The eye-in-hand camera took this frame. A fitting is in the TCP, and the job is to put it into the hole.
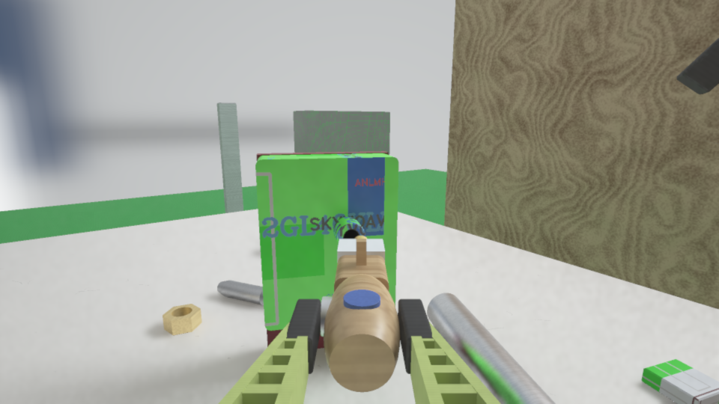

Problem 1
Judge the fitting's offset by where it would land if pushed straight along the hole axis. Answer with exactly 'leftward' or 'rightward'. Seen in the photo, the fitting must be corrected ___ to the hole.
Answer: leftward
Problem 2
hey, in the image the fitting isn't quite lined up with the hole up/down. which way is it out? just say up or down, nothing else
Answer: up
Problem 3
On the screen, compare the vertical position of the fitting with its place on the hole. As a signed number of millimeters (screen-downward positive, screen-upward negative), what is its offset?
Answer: -0.9 mm
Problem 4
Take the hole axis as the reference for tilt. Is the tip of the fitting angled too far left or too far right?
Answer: Too far right
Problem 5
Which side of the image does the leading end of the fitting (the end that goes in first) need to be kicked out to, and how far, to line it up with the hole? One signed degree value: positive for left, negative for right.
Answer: 12°
